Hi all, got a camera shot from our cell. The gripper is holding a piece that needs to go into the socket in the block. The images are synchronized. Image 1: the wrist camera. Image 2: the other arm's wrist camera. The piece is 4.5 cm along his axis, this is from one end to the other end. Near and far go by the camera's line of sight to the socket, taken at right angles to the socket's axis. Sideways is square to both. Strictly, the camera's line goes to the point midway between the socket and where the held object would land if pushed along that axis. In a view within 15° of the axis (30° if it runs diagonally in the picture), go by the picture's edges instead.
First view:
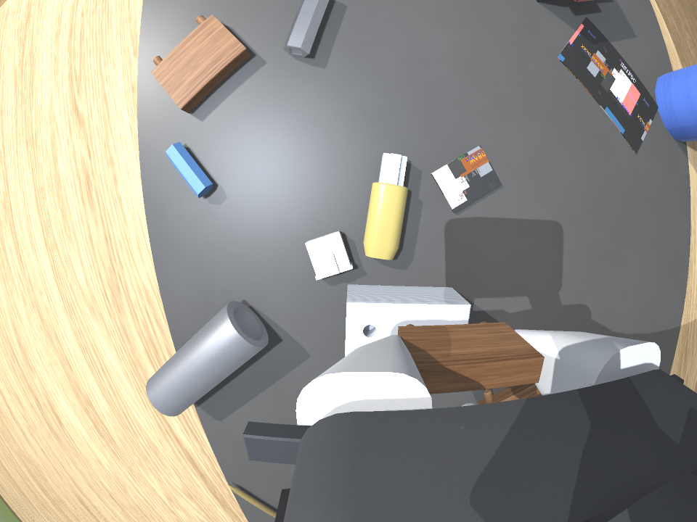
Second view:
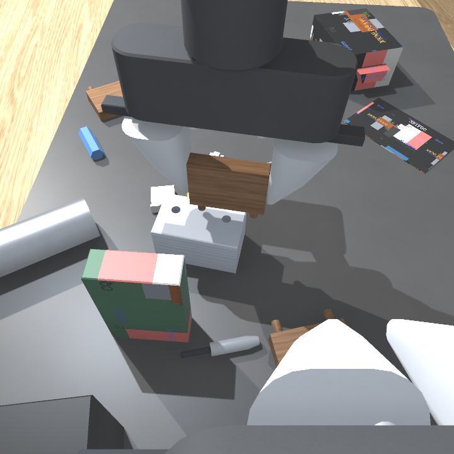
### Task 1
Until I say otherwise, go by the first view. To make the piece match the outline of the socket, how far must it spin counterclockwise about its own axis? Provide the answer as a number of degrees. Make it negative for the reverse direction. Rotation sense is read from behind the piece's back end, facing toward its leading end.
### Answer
-2
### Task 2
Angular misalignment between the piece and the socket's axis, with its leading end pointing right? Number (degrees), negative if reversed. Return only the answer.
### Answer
0
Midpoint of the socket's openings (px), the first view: (407, 331)
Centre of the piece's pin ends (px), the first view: (447, 327)
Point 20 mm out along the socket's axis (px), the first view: (415, 350)
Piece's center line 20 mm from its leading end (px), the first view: (460, 346)
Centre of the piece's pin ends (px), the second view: (227, 212)
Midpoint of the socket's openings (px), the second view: (201, 214)
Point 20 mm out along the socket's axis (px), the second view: (200, 194)
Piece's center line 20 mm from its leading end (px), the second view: (228, 192)
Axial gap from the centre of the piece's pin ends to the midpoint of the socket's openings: 3.1 mm
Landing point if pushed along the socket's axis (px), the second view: (227, 215)
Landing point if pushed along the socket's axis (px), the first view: (445, 325)
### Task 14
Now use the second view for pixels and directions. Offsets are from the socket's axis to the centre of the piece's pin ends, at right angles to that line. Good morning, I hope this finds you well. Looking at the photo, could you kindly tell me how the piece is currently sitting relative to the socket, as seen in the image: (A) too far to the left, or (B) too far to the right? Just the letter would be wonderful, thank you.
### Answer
B
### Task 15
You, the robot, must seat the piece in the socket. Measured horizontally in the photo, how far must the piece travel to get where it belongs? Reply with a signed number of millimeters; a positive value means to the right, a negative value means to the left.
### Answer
-17.6 mm
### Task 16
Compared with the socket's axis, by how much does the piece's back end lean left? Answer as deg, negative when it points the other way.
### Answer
0
